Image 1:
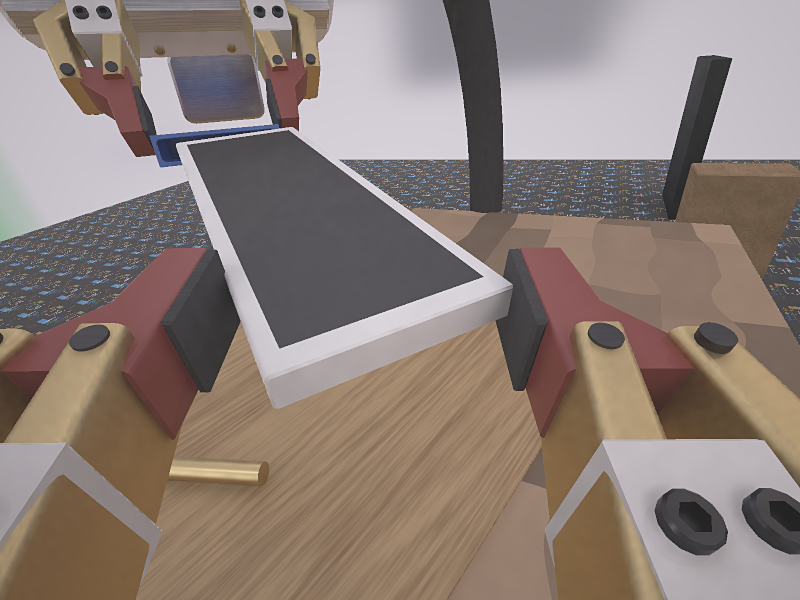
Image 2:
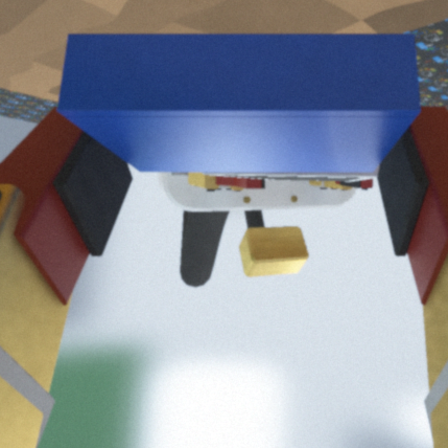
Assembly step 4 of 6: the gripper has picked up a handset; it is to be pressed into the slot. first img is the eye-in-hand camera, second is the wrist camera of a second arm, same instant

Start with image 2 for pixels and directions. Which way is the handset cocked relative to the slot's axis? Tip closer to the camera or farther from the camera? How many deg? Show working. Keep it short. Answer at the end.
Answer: Tip at (289, 161)
50 mm back along its center line: (302, 169)
If it were straight, that would be at (288, 199)
The difference has a component of 27.9 px farther from the camera
At about 2.64 px/mm, that's 27.9 / 2.64 = 10.6 mm
Its rear end leans asin(10.6 / 50) = 12° that way, so its tip points closer to the camera
Final answer: closer, 12°
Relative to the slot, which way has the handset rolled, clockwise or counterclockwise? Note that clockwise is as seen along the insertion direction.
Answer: counterclockwise
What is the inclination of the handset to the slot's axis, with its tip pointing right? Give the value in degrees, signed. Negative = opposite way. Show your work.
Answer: Tip at (289, 161)
50 mm back along its center line: (302, 169)
If it were straight, that would be at (288, 199)
The difference has a component of 17.1 px right
At about 2.7 px/mm, that's 17.1 / 2.7 = 6.3 mm
Its rear end leans asin(6.3 / 50) = 7° that way, so its tip points left
Final answer: -7
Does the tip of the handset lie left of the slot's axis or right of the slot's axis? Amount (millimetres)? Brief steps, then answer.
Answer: Tip at (289, 161), slot at (256, 145)
Gap along the axis ≈ 13.1 mm
Pushed straight in, it lands at (289, 145)
Its miss has a component of 32.4 px right
Scale that way ≈ 4.53 px/mm
Offset = 32.4 / 4.53 = 7.2 mm
Final answer: right, 7.2 mm
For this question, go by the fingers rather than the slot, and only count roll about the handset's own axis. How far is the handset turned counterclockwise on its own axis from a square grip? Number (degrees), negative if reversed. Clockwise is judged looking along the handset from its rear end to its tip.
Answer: 1
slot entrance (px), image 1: (221, 145)
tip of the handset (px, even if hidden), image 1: (239, 143)
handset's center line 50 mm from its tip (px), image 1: (272, 181)
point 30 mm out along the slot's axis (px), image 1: (220, 146)
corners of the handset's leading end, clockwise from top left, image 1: (176, 144), (292, 127), (295, 143), (182, 161)
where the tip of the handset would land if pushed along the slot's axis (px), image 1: (238, 143)
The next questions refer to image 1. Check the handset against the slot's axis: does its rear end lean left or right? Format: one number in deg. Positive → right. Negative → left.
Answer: 7
